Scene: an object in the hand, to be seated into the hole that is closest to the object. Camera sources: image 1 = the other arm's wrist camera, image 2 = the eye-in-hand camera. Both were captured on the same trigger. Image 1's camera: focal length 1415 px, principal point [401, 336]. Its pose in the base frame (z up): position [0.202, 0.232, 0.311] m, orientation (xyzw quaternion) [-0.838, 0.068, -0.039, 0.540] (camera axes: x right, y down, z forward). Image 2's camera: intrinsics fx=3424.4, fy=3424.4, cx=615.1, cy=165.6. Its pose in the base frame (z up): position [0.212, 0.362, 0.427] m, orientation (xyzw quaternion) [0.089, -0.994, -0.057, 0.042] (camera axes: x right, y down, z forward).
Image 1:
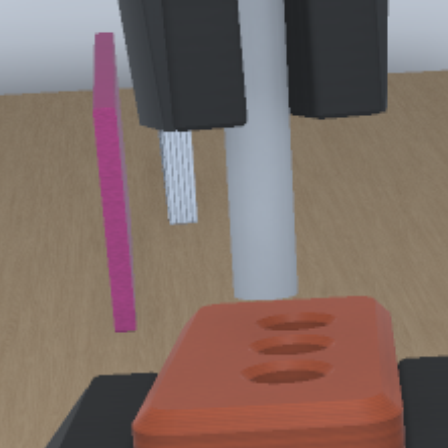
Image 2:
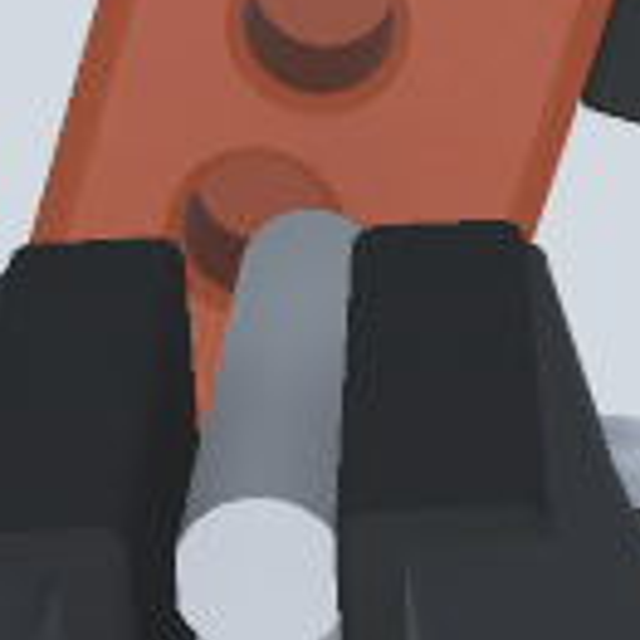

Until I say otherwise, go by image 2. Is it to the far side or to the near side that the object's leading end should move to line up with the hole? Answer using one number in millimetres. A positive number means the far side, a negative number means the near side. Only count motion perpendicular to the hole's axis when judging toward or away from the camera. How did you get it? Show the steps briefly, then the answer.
Image 2: tip at [312, 276], hole at [255, 233]
Image 1: tip at [266, 294], hole at [296, 321]
Let g be the gap along the axis, d the offset away from image 2's camera, and s the offset to the right in image 2
s ≈ 3.3 mm
In image 2 it looks 1.8 mm out along the axis: 0.34 g + 0.94 d - 0.02 s = 1.8
In image 1 it looks 3.5 mm out along the axis: 0.98 g + 0.21 d - 0.02 s = 3.5
Solving: g = 3.5 mm, d = 0.7 mm
=> -0.7
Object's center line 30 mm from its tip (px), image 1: [252, 38]
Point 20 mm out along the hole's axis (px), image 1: [284, 154]
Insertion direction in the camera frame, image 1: [0.05, 0.97, 0.22]
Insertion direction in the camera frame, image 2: [-0.04, -0.32, 0.95]
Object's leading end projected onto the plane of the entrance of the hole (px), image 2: [314, 254]
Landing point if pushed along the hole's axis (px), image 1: [268, 322]
